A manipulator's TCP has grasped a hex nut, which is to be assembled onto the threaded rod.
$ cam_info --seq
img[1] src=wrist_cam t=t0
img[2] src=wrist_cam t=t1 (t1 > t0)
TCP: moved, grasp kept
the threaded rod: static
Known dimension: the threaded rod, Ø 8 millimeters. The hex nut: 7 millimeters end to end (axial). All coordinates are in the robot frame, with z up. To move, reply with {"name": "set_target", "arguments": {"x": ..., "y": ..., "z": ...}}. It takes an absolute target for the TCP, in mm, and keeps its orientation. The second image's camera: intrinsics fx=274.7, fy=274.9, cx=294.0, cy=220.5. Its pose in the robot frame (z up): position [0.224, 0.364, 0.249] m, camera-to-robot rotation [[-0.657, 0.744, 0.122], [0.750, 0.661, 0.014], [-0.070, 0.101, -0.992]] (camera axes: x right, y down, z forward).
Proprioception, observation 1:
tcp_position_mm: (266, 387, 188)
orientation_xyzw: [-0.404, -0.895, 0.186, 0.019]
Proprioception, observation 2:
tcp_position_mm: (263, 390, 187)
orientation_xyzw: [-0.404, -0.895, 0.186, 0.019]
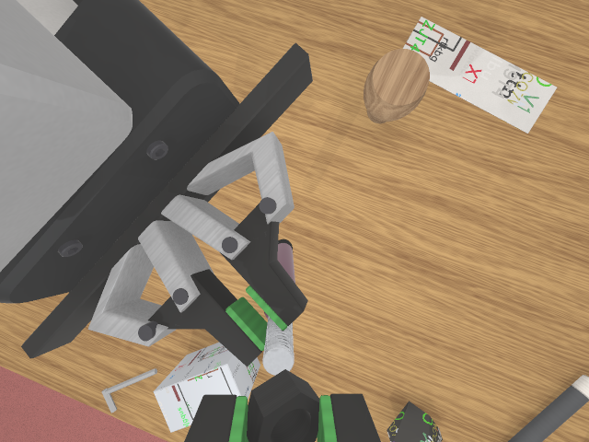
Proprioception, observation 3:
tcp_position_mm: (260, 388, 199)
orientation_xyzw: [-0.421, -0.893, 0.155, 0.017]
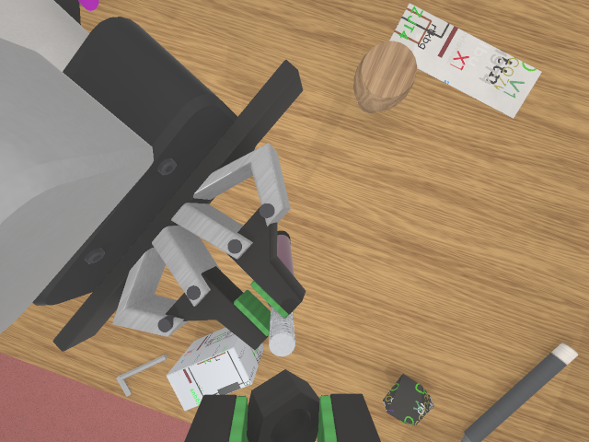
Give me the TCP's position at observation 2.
(263, 390, 187)
